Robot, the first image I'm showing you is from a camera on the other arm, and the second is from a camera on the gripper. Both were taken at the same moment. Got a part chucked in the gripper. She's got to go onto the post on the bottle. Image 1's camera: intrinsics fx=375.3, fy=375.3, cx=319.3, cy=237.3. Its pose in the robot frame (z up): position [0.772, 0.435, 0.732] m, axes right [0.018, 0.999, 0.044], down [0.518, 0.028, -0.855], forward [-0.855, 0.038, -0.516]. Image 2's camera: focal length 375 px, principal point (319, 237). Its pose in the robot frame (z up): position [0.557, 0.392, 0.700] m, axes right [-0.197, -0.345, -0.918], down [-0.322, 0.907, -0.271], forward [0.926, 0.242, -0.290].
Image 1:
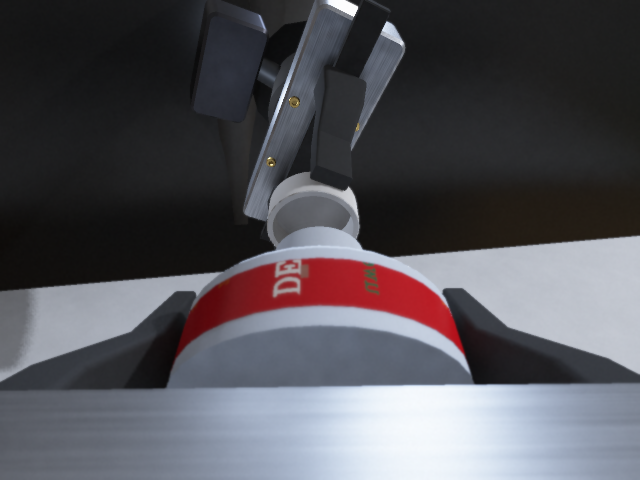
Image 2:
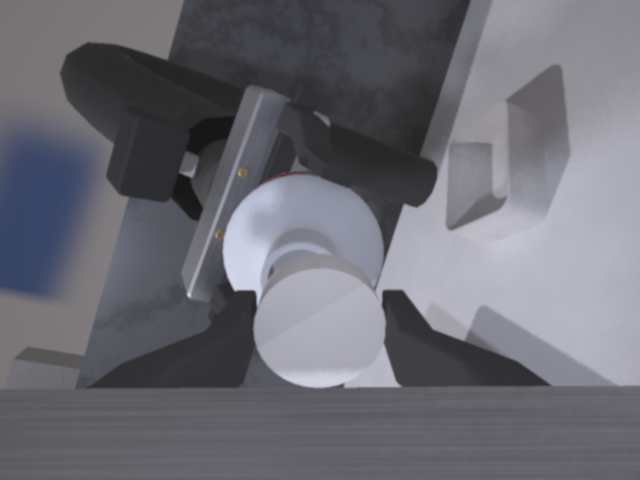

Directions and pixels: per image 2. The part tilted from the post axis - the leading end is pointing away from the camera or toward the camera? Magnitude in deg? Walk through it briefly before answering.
If it were straight, the part would be seen about 26° from end-on
It's seen about 26° from end-on
Its tail end leans 26 - 26 = 0°
Final answer: 0°
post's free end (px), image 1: (319, 259)
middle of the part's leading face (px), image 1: (313, 229)
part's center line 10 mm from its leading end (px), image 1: (313, 212)
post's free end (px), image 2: (301, 282)
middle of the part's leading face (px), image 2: (318, 309)
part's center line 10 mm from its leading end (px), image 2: (319, 326)
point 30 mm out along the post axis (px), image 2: (298, 324)
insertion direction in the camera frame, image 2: [-0.02, -0.26, 0.96]
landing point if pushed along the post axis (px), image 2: (317, 282)
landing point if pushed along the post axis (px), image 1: (312, 270)
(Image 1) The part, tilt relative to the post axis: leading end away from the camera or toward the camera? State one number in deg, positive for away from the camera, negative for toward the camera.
-1
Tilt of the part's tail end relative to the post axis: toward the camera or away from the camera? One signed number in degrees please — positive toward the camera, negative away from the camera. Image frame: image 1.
-1
